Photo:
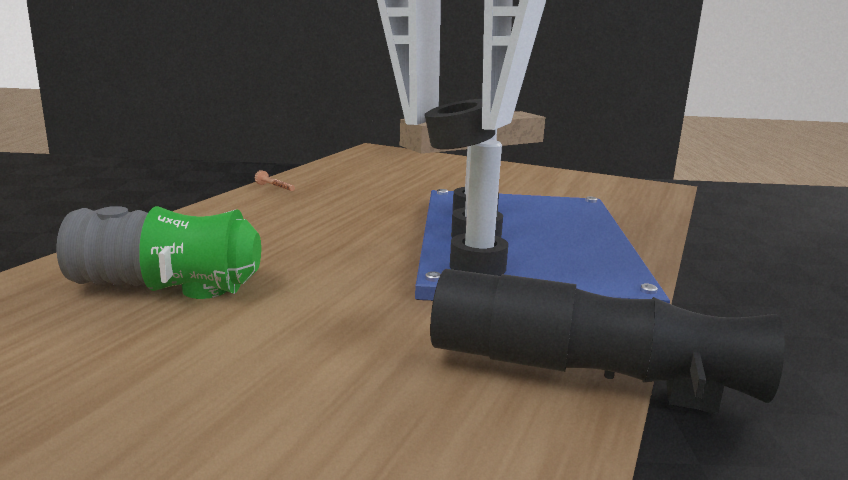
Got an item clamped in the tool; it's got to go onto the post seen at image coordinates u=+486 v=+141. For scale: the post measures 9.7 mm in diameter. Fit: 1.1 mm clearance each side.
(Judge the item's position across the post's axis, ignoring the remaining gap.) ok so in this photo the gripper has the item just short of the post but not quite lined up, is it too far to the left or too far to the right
too far to the left
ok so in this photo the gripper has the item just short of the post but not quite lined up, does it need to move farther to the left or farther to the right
farther to the right
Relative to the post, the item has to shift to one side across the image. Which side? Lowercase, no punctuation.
right
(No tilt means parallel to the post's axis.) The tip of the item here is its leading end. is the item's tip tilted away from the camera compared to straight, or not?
yes
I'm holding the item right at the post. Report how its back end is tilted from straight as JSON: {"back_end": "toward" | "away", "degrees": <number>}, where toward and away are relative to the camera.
{"back_end": "toward", "degrees": 3.1}
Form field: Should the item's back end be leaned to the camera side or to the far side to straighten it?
The back end should be leaned 3.1° to the far side.
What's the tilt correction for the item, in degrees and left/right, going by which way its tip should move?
13.5° left
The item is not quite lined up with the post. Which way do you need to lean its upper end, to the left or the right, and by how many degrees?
To the right, 13.5°
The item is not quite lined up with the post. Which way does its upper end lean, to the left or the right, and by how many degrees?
To the left, 13.5°
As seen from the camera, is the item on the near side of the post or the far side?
near
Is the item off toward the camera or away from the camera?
toward the camera
